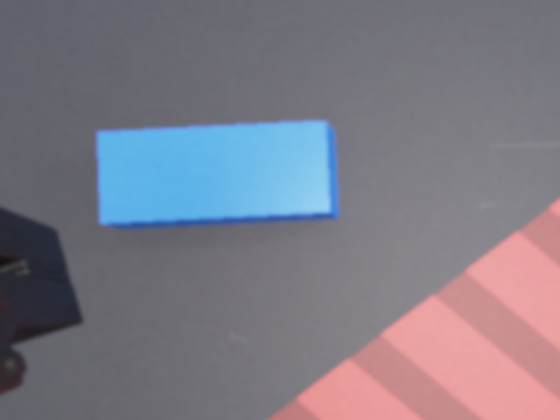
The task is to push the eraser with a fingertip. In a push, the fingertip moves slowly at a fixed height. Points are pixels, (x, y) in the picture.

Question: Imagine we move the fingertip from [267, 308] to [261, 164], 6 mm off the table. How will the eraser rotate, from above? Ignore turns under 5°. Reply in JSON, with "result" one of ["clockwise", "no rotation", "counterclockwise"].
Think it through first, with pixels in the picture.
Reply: In the picture, it goes mostly up.
The center of mass is at [221, 176].
The push's line passes right of the center of mass.
Pushing up, right of the center of mass, turns it counterclockwise.
Answer: {"result": "counterclockwise"}
